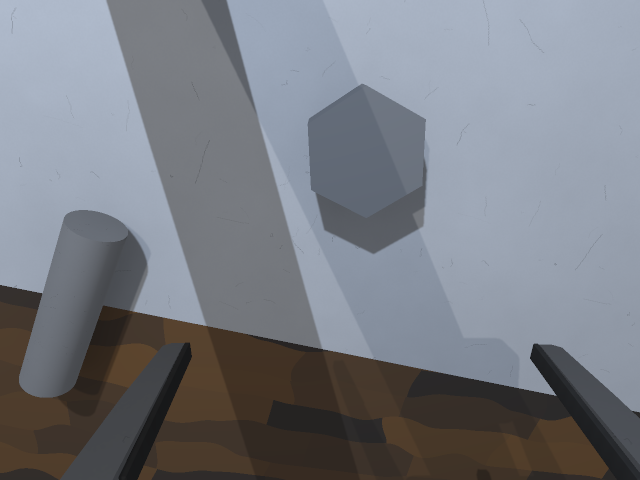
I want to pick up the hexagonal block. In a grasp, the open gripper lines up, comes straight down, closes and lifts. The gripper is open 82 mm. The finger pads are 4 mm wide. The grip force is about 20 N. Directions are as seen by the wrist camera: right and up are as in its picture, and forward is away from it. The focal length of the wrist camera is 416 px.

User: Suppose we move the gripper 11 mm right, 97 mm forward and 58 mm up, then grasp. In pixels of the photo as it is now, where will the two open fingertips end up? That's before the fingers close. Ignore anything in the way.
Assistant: (277, 174) and (451, 174)

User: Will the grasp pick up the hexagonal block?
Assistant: Yes.

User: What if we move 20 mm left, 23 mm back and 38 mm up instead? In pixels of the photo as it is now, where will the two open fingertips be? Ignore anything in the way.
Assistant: (44, 175) and (486, 177)

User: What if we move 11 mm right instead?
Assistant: (237, 349) and (577, 350)
